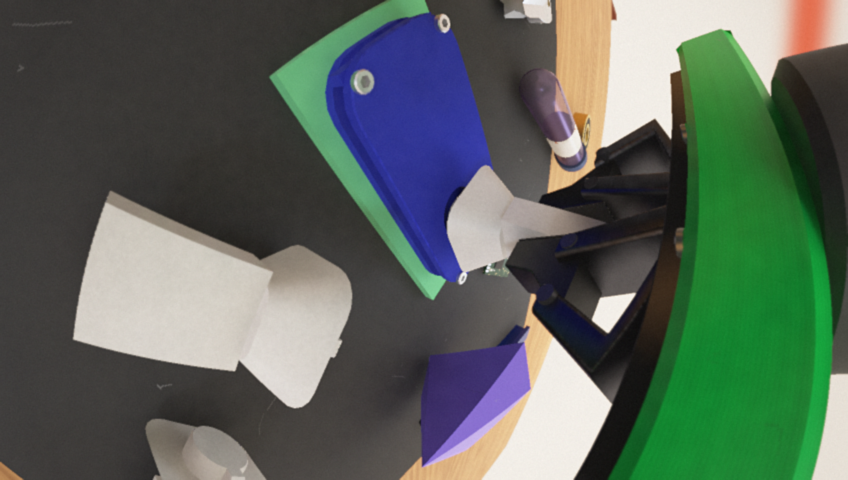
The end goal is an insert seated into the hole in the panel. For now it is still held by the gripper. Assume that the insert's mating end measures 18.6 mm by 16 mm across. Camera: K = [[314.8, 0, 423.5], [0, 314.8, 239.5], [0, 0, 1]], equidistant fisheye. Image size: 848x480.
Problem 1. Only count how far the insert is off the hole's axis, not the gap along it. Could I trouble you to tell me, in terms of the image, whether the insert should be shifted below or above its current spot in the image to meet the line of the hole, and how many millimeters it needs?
Above, 1.6 mm
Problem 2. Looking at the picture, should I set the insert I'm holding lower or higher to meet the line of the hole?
higher
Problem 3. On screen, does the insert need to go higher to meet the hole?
Yes
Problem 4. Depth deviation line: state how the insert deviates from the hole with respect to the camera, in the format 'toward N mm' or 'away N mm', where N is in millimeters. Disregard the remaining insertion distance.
away 2.1 mm
